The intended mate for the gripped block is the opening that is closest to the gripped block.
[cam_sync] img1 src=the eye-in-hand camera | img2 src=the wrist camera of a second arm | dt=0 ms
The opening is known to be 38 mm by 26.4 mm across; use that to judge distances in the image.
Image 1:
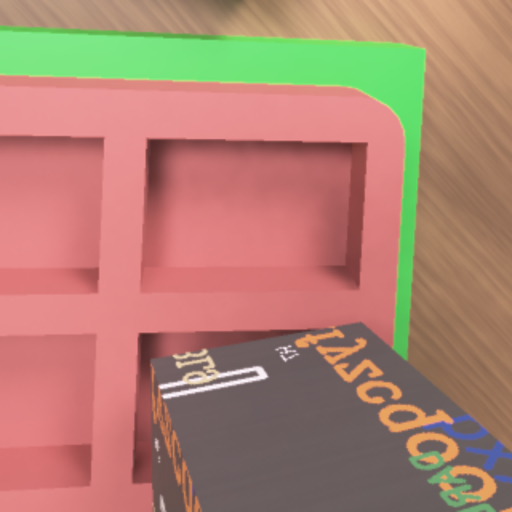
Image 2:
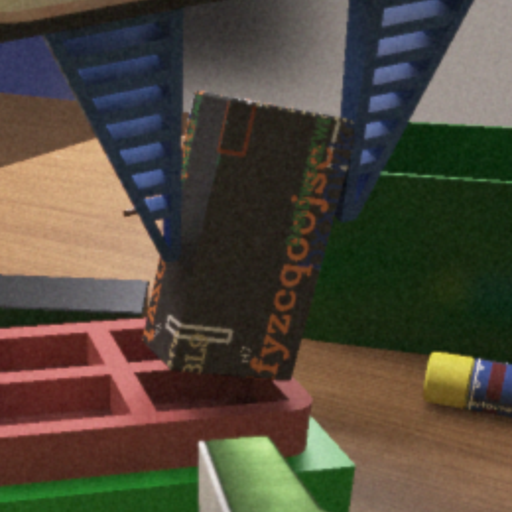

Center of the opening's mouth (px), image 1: [246, 404]
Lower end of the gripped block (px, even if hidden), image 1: [261, 412]
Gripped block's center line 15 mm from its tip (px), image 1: [292, 464]
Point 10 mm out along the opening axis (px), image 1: [251, 441]
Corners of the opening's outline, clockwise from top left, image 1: [138, 332], [357, 328], [348, 472], [131, 484]
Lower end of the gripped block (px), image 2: [214, 362]
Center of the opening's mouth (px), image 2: [209, 385]
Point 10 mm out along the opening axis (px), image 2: [211, 353]
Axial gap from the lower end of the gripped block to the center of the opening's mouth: 0.006 m
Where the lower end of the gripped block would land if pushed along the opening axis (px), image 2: [213, 381]
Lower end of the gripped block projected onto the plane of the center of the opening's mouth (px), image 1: [258, 391]
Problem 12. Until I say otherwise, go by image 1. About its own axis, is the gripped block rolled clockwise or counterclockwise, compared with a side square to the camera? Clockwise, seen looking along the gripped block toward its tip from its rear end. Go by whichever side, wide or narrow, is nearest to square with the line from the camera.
Clockwise
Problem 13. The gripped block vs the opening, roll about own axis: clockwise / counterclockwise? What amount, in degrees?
3.2° counterclockwise
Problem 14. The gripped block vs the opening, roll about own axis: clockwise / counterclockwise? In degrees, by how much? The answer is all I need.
3.2° counterclockwise
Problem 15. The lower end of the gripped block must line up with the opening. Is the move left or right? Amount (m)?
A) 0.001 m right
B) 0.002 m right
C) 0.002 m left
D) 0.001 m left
C
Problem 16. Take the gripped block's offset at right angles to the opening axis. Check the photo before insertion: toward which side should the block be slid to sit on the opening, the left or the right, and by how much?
The left, 2 mm
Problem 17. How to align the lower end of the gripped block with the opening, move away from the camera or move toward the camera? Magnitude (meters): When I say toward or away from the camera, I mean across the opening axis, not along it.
0.002 m away
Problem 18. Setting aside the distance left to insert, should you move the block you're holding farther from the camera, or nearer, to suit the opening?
Farther
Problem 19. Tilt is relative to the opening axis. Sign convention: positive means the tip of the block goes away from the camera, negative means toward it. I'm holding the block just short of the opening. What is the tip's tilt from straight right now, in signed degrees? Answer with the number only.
2.4
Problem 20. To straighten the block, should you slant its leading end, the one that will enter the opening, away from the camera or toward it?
toward
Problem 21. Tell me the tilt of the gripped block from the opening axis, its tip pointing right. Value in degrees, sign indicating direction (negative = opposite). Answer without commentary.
-12.1
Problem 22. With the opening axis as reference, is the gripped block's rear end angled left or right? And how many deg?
12.1° right
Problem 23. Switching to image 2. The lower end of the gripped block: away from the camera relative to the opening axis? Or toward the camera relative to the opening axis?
Away
